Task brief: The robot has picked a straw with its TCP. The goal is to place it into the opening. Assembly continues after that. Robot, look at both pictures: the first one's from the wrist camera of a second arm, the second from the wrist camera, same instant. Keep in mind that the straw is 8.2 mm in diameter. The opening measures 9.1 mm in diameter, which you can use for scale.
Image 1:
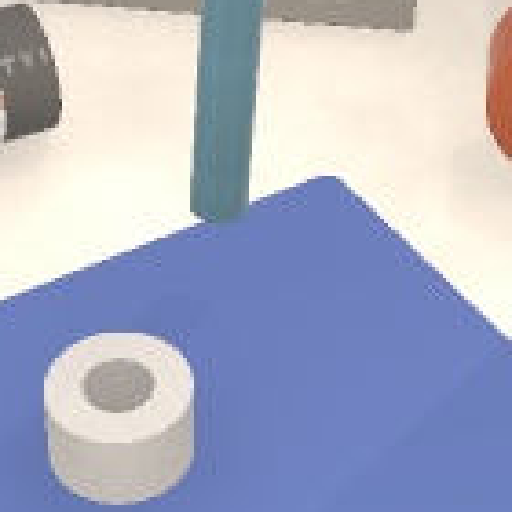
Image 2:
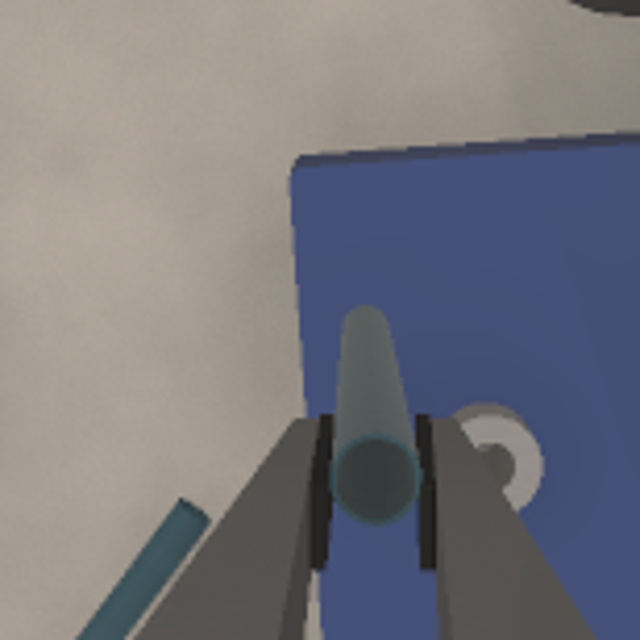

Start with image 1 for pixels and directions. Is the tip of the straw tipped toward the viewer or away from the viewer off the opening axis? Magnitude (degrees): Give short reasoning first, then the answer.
Tip at [218, 206]
30 mm back along its center line: [231, 21]
If it were straight, that would be at [218, 27]
The difference has a component of 6.2 px away from the viewer
At about 4.24 px/mm, that's 6.2 / 4.24 = 1.5 mm
Its rear end leans asin(1.5 / 30) = 3° that way, so its tip points toward the viewer
=> Toward, 3°
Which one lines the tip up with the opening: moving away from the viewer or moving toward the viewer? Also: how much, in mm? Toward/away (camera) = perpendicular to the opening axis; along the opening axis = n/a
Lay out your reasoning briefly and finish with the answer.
Image 1: tip at [218, 206], opening at [118, 385]
Image 2: tip at [365, 328], opening at [490, 467]
Let g be the gap along the axis, d the offset away from image 1's camera, and s the offset to the right in image 1
s ≈ 13.7 mm
In image 1 it looks 23.6 mm out along the axis: 0.69 g + 0.72 d - 0.04 s = 23.6
In image 2 it looks -30.3 mm out along the axis: 0.25 g - 0.7 d - 0.67 s = -30.3
Solving: g = 2.6 mm, d = 31.1 mm
=> Toward, 31.1 mm
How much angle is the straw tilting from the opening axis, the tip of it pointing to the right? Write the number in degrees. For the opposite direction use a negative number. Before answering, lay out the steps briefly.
Tip at [218, 206]
30 mm back along its center line: [231, 21]
If it were straight, that would be at [218, 27]
The difference has a component of 13.9 px to the right
At about 7.68 px/mm, that's 13.9 / 7.68 = 1.8 mm
Its rear end leans asin(1.8 / 30) = 3° that way, so its tip points to the left
=> -3
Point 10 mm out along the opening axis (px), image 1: [115, 326]
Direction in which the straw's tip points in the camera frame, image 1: [-0.06, 0.86, 0.51]
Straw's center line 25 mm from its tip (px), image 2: [366, 342]
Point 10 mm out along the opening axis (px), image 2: [496, 481]
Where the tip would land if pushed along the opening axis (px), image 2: [365, 326]
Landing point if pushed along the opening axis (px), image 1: [218, 219]
